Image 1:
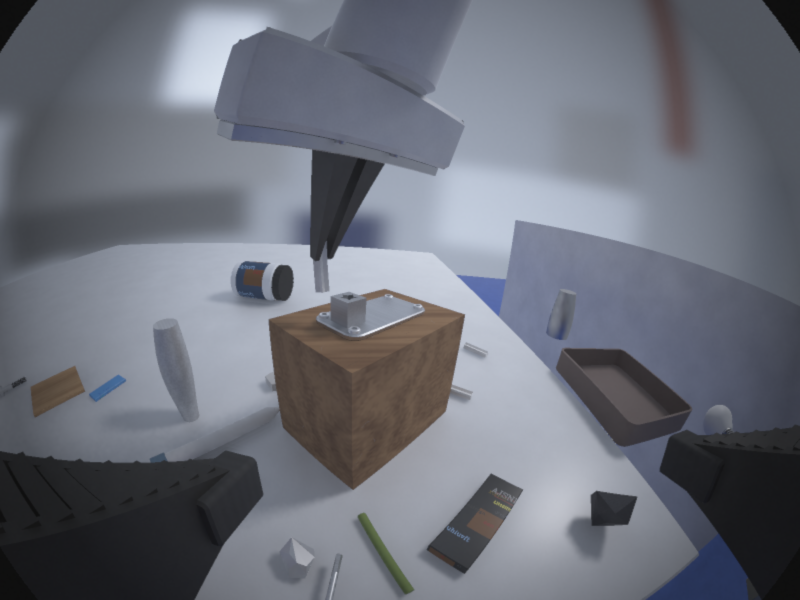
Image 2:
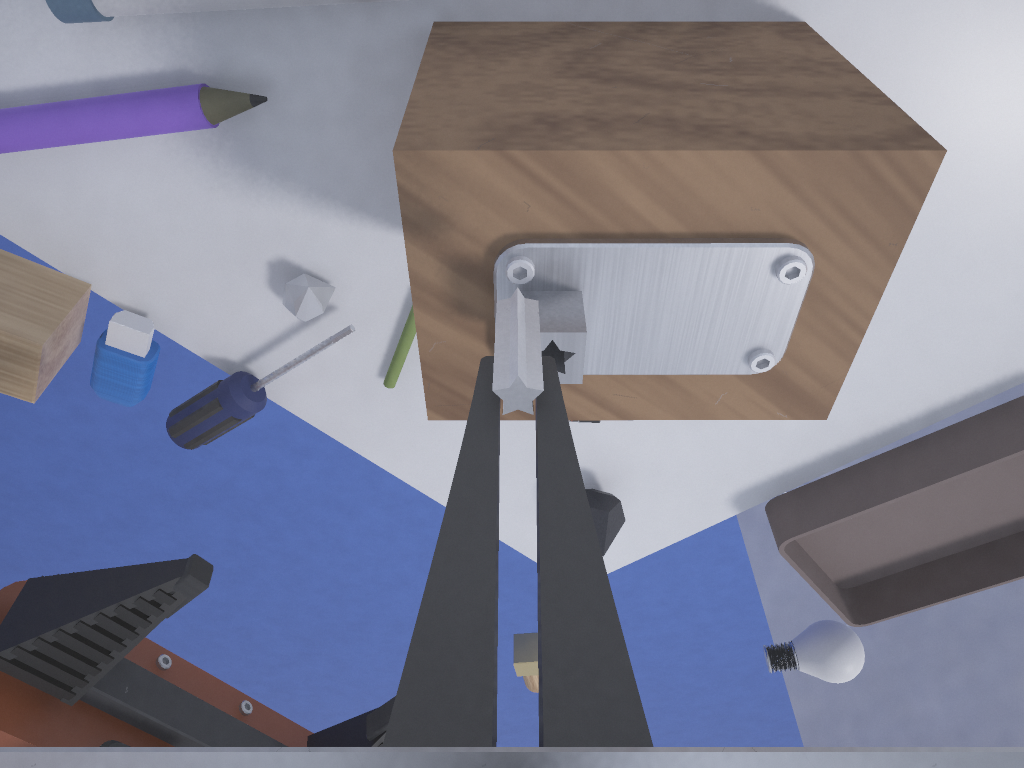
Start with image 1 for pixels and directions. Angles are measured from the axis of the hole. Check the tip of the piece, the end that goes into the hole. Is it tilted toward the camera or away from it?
Toward the camera
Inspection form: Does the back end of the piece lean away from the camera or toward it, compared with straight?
The back end leans 7° away from the camera.
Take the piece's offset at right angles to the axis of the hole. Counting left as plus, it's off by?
14.1 mm
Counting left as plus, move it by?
-14.1 mm
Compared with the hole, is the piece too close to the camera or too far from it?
Too far
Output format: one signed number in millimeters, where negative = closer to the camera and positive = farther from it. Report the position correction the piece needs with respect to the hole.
-6.0
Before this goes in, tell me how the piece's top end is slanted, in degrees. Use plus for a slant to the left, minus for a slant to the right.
+6°
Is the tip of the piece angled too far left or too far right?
Too far right
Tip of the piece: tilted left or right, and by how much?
Right by 6°
